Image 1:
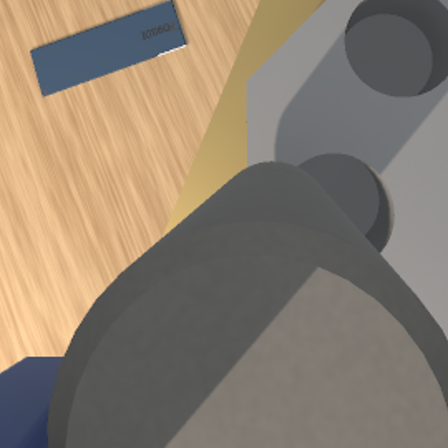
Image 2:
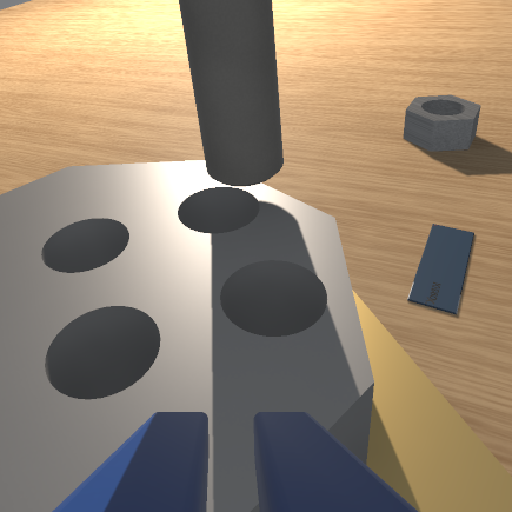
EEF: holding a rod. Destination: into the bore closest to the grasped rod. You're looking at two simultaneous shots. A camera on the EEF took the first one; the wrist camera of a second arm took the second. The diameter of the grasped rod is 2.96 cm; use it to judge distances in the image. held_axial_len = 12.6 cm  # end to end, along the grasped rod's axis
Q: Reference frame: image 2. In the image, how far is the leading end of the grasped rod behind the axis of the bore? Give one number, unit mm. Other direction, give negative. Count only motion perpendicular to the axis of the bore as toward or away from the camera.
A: 11
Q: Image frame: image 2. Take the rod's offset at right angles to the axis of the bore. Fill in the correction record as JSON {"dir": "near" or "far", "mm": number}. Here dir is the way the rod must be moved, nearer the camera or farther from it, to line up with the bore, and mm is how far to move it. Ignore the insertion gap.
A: {"dir": "near", "mm": 11}
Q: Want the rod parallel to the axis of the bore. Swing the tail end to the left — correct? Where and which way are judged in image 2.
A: no
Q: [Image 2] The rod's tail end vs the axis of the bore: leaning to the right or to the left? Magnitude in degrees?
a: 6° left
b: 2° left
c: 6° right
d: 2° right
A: b
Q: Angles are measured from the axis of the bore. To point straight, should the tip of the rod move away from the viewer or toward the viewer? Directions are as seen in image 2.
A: toward
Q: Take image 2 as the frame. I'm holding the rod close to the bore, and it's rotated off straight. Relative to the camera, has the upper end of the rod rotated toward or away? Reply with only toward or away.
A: toward
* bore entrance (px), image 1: (335, 211)
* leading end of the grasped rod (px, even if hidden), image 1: (273, 220)
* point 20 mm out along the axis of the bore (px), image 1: (338, 220)
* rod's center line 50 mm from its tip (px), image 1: (271, 254)
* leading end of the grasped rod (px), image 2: (245, 168)
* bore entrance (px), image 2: (218, 208)
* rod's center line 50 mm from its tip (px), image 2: (230, 40)
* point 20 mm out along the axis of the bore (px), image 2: (213, 161)
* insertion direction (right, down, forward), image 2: [0.10, 0.87, 0.48]
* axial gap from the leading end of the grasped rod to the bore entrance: 10 mm
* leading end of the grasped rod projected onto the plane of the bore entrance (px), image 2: (246, 190)
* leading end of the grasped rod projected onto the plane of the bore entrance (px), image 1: (275, 215)
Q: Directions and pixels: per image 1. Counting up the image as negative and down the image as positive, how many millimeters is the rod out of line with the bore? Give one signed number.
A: +1 mm
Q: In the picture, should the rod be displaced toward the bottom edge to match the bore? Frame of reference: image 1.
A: No
